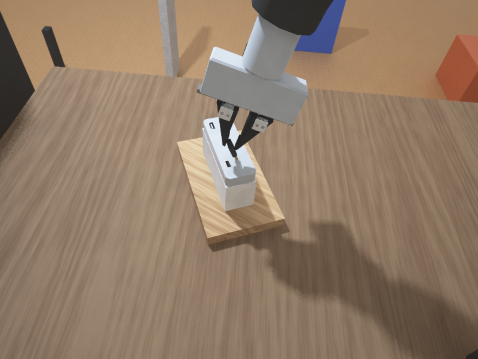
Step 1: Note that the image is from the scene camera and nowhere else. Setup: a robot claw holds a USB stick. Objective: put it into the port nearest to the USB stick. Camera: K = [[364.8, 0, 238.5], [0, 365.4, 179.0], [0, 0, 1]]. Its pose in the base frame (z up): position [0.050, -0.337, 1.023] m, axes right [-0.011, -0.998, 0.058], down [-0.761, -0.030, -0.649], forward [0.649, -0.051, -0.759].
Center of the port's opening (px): [227, 163]
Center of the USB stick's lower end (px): [236, 157]
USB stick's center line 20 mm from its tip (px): [232, 149]
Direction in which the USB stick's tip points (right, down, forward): [0.27, 0.52, 0.81]
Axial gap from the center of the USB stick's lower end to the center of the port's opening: 4.1 mm
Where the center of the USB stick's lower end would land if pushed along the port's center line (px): [235, 158]

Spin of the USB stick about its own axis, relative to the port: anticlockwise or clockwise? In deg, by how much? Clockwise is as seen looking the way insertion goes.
Unclear from this view: probably between 22° clockwise and 17° anticlockwise. I'd look again from closer, or from another side.

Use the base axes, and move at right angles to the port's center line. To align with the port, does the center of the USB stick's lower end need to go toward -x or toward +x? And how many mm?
10.8 mm -x

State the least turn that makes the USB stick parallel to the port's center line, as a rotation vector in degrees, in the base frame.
[19, 8, 0]

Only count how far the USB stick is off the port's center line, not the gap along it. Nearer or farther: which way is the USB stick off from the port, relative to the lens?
Farther

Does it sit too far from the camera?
Yes.

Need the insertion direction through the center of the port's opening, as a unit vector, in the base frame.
[0.00, 0.00, -1.00]

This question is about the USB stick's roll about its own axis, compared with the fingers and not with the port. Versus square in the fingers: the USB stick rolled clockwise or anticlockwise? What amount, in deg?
Can't tell exactly from this view: somewhere between 8° clockwise and 32° anticlockwise. I'd look again from closer, or from another side.

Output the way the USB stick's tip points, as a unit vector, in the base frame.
[0.13, -0.33, -0.93]

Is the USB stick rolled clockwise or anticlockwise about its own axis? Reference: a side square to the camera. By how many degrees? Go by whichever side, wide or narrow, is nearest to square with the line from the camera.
Hard to tell from this view: probably between 14° clockwise and 26° anticlockwise. A closer look or another angle would help.

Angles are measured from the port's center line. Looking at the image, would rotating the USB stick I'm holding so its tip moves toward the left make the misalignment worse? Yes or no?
No

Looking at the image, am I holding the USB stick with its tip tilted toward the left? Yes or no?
No

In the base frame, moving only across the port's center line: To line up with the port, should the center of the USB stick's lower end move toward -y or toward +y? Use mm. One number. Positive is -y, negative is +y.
-12.0
